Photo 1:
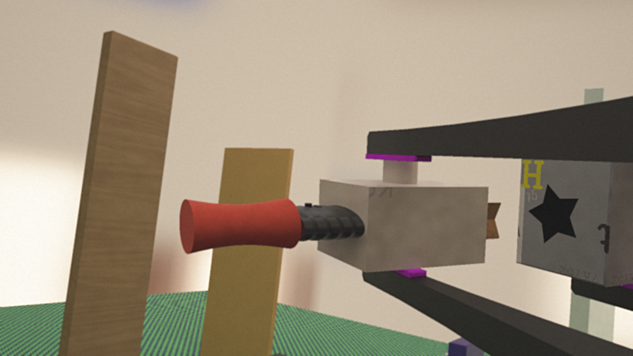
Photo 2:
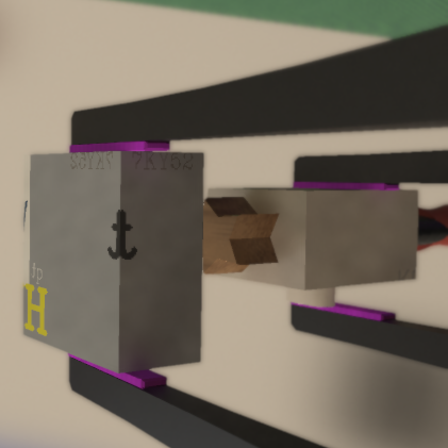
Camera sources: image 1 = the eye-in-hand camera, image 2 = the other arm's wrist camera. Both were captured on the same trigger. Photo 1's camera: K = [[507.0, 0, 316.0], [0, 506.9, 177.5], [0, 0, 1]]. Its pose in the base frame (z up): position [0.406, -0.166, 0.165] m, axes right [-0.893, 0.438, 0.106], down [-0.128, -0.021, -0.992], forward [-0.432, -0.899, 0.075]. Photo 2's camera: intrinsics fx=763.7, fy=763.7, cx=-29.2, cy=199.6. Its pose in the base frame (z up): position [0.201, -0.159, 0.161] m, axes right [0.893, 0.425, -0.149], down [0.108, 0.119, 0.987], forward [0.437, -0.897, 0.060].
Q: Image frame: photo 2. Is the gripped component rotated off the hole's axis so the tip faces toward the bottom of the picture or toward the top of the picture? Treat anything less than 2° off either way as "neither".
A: neither
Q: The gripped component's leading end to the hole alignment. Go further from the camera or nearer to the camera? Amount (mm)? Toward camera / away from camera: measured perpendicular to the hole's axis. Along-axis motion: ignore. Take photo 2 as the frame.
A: Nearer, 4.9 mm
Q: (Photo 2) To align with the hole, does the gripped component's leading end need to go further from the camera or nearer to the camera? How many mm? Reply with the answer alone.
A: Nearer, 4.9 mm
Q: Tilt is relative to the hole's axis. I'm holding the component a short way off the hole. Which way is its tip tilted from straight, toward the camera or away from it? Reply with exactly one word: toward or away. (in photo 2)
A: toward
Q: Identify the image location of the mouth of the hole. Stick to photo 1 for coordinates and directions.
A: (554, 214)
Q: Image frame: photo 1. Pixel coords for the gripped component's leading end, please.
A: (483, 217)
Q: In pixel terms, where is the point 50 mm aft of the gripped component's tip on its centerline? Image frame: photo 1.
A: (312, 222)
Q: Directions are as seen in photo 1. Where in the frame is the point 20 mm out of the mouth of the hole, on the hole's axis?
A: (500, 216)
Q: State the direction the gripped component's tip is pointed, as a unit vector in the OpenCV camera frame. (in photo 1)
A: [0.91, 0.01, 0.41]
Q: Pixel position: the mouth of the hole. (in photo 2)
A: (140, 248)
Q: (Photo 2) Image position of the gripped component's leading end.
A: (212, 237)
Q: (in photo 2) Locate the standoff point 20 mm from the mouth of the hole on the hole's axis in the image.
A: (228, 243)
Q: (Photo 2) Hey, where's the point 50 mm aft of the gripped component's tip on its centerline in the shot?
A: (383, 229)
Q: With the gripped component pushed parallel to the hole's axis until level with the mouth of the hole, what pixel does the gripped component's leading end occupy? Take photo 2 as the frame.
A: (122, 241)
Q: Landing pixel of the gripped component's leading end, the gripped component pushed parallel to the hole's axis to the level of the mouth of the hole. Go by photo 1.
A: (538, 215)
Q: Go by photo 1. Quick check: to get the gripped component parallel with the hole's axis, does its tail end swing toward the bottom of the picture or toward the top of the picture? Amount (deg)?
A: 0°
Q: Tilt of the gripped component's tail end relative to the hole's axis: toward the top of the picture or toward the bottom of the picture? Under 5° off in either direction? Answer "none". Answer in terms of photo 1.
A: none
